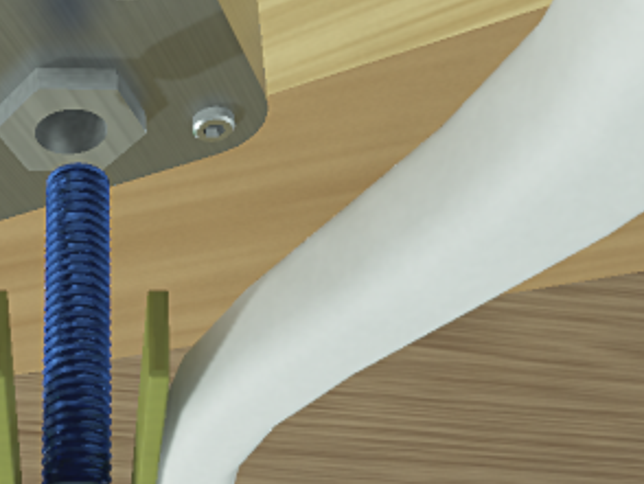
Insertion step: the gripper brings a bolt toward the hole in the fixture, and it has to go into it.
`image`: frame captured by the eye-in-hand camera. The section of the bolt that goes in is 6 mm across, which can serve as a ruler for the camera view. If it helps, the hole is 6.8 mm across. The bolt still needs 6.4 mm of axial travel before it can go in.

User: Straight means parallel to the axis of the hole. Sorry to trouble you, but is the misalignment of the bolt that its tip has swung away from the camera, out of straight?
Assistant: Yes
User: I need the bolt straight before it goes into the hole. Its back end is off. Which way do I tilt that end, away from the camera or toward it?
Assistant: Away from the camera.
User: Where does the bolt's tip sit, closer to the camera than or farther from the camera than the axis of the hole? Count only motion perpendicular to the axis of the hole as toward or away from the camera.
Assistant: Closer
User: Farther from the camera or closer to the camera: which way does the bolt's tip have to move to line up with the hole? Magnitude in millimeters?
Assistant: Farther, 1.5 mm
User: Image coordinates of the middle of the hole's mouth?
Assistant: (71, 132)
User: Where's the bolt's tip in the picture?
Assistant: (78, 182)
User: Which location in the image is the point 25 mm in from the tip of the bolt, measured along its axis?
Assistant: (76, 423)
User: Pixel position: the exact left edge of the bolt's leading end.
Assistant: (46, 183)
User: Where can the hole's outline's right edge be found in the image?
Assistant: (107, 129)
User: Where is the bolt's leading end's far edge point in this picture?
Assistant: (79, 203)
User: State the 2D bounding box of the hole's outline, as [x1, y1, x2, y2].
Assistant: [34, 109, 107, 154]
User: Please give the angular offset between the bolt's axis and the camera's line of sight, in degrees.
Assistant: 51 degrees
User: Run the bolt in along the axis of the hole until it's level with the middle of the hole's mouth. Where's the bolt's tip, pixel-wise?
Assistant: (74, 121)
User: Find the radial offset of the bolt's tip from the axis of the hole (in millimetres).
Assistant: 1.6 mm
